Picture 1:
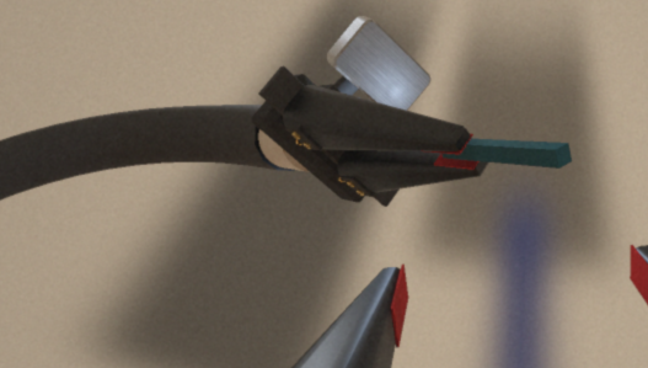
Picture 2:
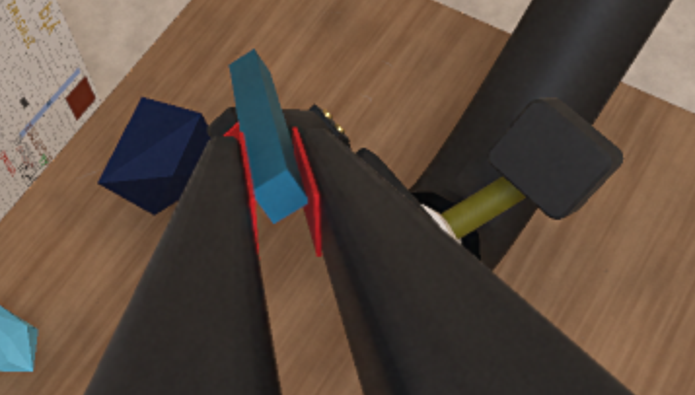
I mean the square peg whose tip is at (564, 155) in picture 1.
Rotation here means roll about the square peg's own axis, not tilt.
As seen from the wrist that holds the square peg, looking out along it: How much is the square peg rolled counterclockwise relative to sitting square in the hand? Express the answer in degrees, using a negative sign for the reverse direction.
29
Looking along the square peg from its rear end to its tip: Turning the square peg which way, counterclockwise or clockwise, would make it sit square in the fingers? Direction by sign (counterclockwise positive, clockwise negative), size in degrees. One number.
-29
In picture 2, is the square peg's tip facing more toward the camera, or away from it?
away
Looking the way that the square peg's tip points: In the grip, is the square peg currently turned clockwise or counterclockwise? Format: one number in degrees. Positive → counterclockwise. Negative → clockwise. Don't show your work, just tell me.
29
